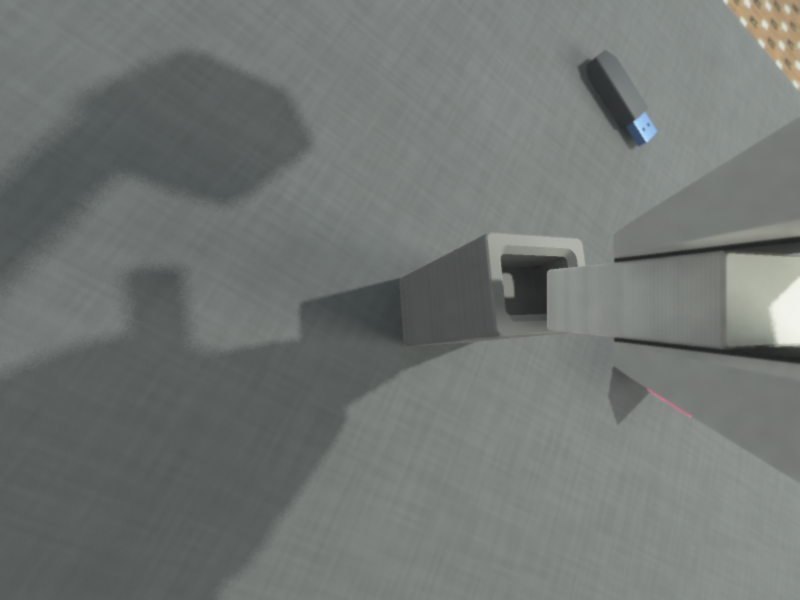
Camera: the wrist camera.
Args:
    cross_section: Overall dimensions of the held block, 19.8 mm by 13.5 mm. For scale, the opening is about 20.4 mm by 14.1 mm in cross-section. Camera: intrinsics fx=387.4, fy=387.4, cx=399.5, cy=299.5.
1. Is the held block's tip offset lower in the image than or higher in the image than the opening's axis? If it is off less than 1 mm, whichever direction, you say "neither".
Lower

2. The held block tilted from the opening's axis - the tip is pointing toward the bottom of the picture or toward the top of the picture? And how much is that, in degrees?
8° up

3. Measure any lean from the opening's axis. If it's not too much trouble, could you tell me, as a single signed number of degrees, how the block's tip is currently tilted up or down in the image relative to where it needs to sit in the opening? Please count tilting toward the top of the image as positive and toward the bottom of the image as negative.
+8°

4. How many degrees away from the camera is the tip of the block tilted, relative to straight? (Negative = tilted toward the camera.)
7°

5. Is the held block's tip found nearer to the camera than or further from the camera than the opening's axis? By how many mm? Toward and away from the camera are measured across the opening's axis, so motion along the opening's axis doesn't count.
7.0 mm further

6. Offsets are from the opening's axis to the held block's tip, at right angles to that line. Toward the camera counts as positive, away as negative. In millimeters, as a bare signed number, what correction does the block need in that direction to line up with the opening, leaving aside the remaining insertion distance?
7.0

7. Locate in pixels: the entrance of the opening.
[543, 283]

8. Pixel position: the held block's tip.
[581, 300]

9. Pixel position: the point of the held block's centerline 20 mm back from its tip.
[664, 300]

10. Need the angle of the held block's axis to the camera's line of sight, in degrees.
43

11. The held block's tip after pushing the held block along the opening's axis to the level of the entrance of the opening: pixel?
[570, 301]
